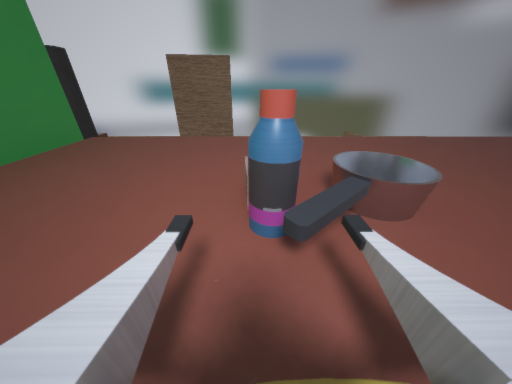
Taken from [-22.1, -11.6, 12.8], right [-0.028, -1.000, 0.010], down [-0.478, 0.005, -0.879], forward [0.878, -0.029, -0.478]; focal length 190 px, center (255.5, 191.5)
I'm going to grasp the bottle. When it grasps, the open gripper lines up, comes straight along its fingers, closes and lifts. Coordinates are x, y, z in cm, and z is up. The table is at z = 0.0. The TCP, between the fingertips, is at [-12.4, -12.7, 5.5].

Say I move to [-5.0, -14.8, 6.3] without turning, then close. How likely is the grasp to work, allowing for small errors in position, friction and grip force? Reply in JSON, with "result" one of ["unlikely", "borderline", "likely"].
{"result": "likely"}
